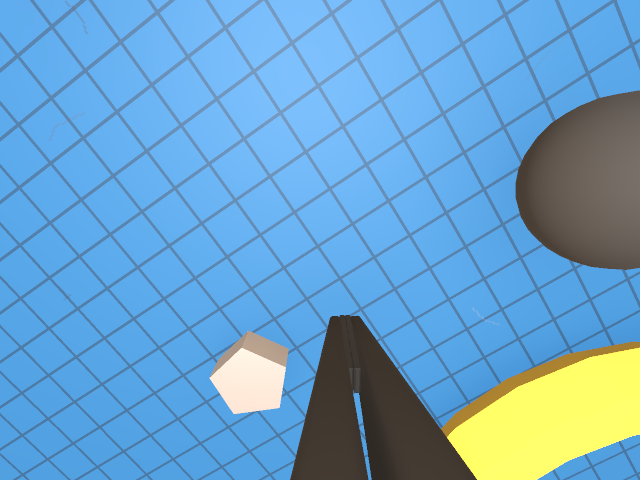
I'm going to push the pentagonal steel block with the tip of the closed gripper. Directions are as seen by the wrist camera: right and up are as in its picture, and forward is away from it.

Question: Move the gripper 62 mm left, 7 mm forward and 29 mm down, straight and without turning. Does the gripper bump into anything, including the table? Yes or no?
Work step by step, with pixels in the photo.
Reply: Path of the gripper's tip: [344, 324] to [206, 383]
Height above the table: 10 mm to 10 mm
After 27 mm, a finger hits the pentagonal steel block at [274, 363].
Answer: Yes
